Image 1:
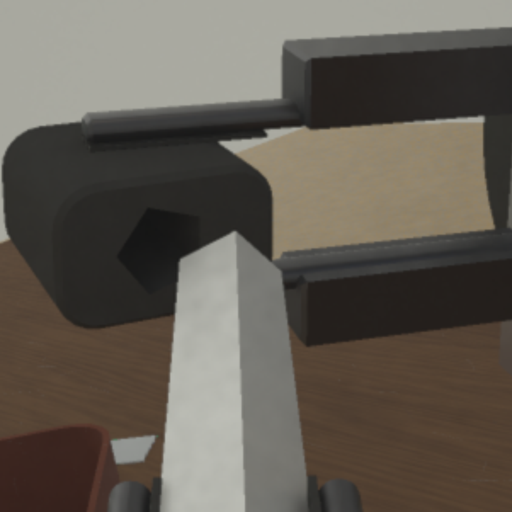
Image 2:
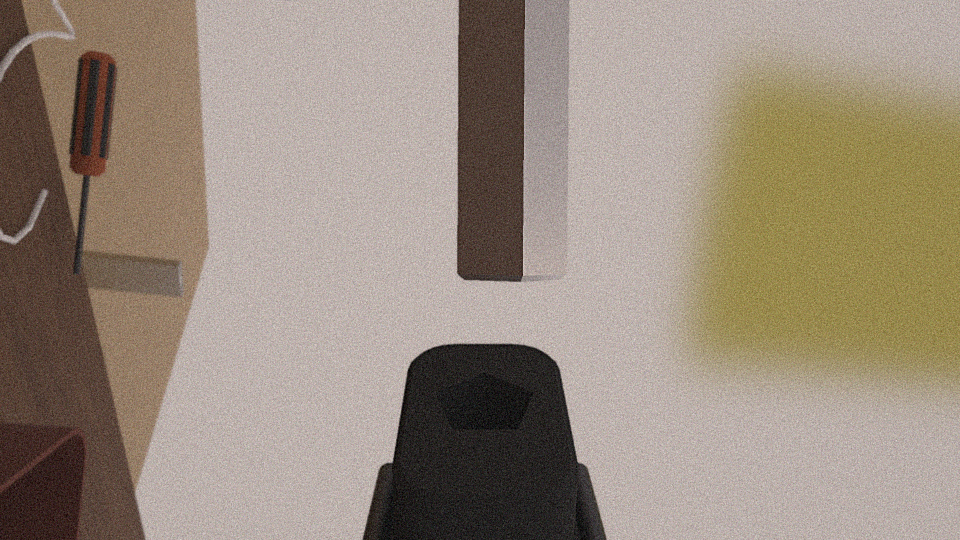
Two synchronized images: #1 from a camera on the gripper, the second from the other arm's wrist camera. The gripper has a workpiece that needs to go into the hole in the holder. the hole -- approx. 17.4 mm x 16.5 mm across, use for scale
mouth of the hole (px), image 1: [162, 249]
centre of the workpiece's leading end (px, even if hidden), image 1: [228, 278]
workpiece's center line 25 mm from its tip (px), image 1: [229, 345]
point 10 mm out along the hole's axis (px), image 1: [182, 268]
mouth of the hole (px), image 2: [484, 402]
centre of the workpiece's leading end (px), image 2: [508, 279]
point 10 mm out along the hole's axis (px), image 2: [484, 352]
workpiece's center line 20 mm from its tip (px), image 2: [509, 149]
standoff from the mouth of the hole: 0.025 m
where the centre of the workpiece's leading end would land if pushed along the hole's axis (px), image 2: [505, 411]
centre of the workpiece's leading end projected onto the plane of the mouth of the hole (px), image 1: [175, 229]

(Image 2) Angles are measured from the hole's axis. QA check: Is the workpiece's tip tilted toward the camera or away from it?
The tip is tilted 23° toward the camera.

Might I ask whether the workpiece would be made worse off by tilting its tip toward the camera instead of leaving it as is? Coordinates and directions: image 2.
Yes

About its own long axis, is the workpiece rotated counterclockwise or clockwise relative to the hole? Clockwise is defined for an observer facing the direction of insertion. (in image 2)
clockwise

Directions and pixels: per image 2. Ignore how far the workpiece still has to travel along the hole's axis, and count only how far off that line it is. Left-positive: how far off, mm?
-4 mm

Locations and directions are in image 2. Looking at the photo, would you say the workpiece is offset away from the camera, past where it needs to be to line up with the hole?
No

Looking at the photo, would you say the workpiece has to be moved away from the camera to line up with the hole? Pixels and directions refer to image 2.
Yes
